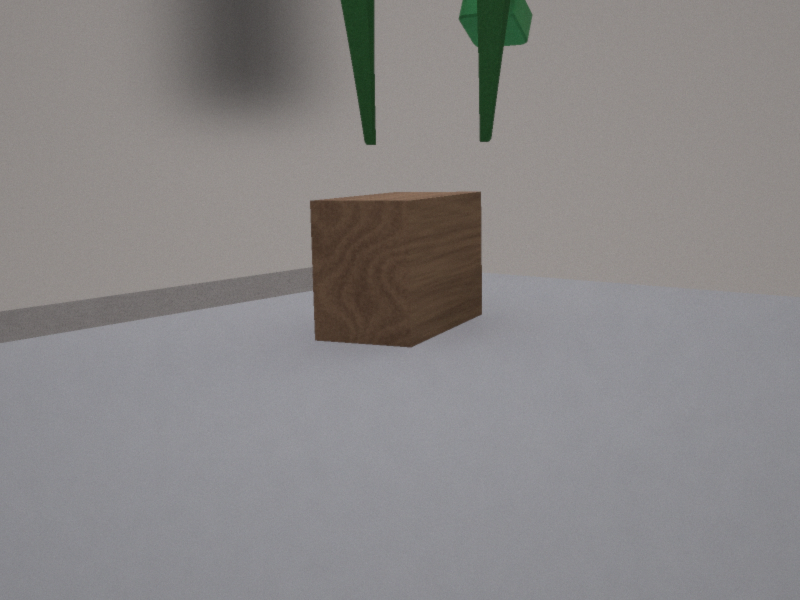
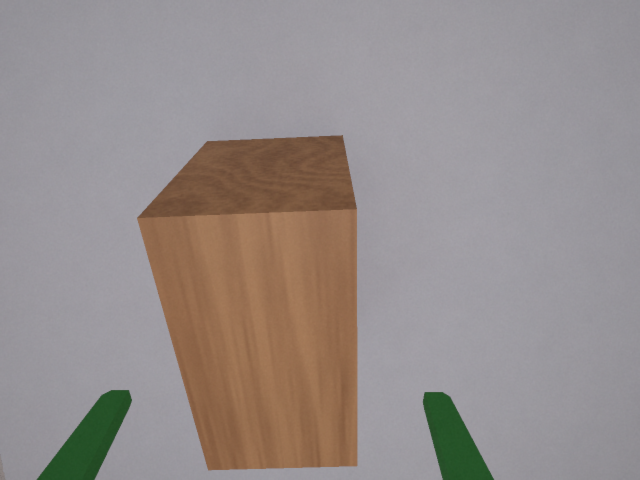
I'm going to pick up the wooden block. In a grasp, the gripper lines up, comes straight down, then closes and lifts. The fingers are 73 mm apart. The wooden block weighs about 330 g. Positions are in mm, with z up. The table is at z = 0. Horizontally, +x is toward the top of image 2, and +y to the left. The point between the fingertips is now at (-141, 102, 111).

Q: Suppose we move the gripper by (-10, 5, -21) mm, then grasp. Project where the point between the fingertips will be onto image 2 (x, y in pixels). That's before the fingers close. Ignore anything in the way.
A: (269, 363)

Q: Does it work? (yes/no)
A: no
